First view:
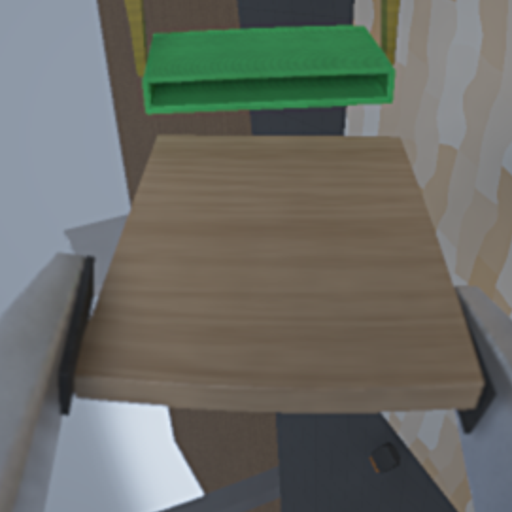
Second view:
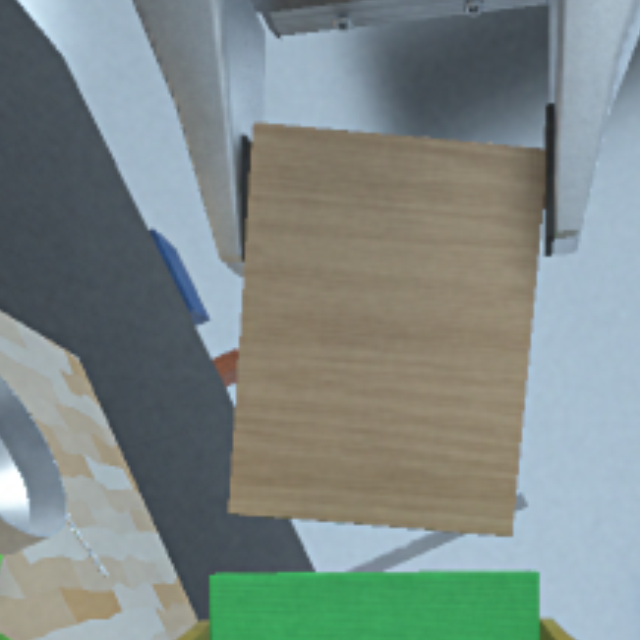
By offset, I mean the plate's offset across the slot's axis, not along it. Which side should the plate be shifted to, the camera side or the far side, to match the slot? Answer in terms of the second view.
The camera side, 11.6 mm.

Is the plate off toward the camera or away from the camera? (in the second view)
away from the camera

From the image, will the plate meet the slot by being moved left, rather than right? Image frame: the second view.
No

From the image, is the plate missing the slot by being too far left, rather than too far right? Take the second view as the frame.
Yes

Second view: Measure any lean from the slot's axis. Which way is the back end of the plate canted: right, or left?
It's canted right.

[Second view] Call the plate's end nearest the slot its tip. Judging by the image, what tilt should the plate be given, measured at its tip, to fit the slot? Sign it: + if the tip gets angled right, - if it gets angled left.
5°

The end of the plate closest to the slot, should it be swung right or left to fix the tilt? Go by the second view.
It should be swung right.

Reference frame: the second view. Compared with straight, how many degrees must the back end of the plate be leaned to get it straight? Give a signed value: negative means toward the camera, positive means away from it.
+2°

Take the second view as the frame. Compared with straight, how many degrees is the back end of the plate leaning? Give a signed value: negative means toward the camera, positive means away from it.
-2°
